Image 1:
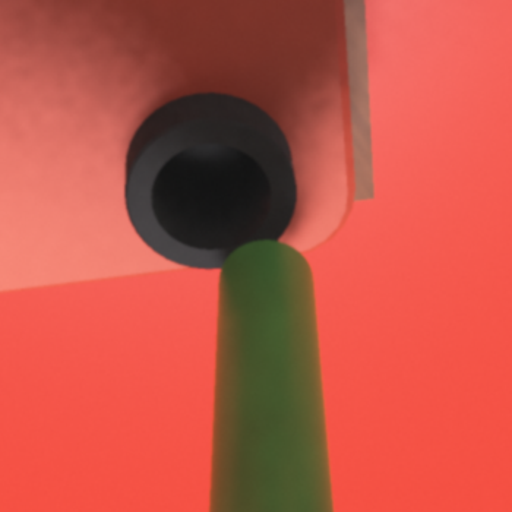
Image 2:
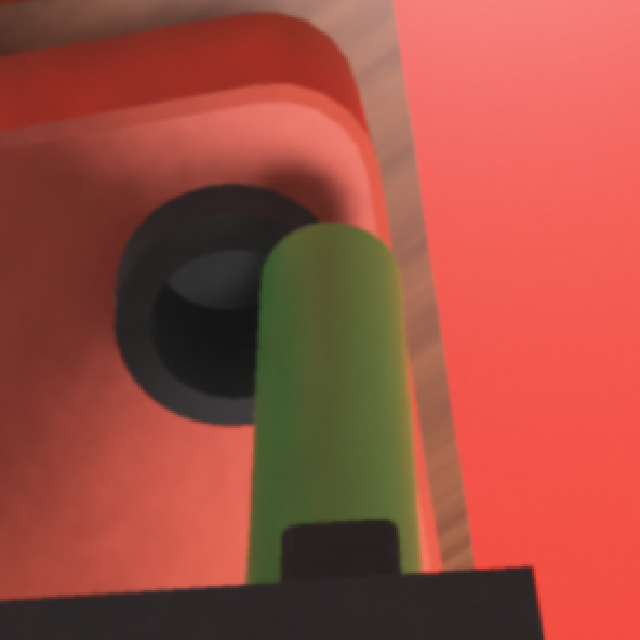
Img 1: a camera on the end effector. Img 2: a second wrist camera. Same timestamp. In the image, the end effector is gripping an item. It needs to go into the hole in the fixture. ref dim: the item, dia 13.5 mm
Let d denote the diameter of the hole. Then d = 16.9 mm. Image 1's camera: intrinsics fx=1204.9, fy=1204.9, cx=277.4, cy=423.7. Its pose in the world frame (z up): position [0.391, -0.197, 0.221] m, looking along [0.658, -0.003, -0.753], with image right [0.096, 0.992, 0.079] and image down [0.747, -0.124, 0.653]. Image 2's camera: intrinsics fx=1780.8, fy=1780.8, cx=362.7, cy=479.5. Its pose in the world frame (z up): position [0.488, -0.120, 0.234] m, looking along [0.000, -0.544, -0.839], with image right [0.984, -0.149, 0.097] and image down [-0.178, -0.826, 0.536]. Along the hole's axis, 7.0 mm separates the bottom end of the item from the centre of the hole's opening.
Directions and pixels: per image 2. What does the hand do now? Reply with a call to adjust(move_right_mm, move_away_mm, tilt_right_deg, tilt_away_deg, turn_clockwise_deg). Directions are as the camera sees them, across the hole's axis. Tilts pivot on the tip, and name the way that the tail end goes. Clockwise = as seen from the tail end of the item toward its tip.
adjust(-10.1, 6.8, 5, -3, 0)
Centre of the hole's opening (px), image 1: [211, 198]
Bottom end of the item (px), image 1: [266, 282]
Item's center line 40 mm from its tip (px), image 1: [270, 456]
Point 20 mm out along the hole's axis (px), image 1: [217, 278]
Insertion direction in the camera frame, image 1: [-0.08, -0.65, 0.75]
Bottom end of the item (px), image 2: [331, 284]
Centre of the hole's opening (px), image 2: [234, 326]
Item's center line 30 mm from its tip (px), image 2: [333, 467]
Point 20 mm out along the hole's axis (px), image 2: [242, 427]
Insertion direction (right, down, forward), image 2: [-0.10, -0.54, 0.84]
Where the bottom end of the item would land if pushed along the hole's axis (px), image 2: [326, 253]
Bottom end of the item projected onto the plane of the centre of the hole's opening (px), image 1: [262, 255]

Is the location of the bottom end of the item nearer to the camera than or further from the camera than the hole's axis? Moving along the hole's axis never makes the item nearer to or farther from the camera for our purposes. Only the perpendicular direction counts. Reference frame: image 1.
Further

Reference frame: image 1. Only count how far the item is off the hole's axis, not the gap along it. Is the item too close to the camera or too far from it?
Too far

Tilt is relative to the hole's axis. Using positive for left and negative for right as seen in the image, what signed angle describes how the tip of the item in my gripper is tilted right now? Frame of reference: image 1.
-3°

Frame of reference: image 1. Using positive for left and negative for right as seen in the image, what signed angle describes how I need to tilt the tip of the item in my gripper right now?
3°

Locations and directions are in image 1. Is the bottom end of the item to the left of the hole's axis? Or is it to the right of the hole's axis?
Right

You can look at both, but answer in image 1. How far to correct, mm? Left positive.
6.5 mm
